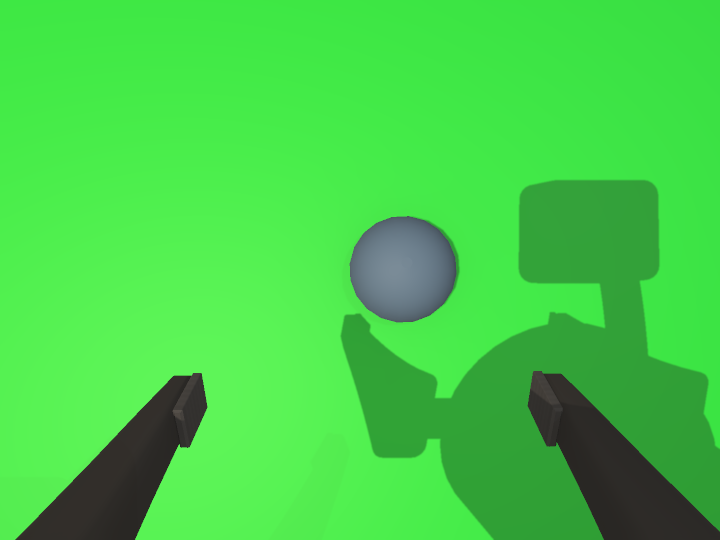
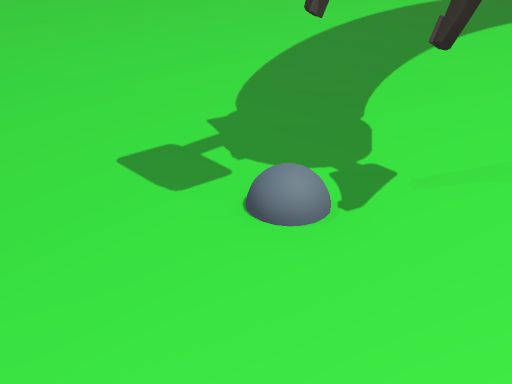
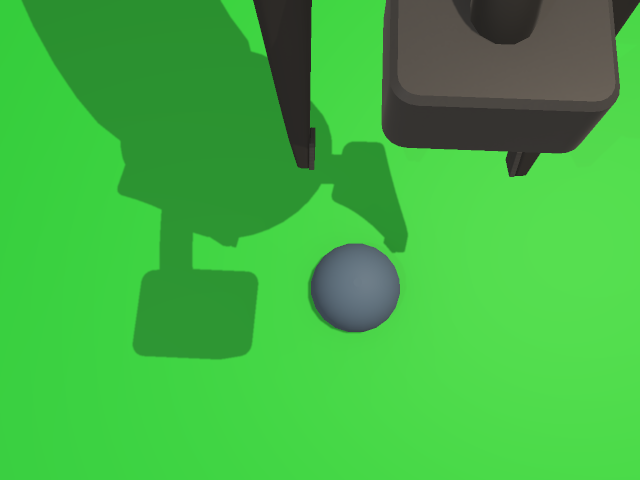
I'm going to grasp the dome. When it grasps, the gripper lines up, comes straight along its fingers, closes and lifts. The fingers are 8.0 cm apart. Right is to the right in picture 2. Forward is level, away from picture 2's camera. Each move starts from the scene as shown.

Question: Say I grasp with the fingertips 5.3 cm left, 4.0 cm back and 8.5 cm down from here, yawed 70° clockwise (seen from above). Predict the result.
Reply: A finger hits the dome on the way in.

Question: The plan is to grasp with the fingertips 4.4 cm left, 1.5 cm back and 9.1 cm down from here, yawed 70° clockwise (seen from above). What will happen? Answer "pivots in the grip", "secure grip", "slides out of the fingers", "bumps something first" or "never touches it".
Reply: secure grip
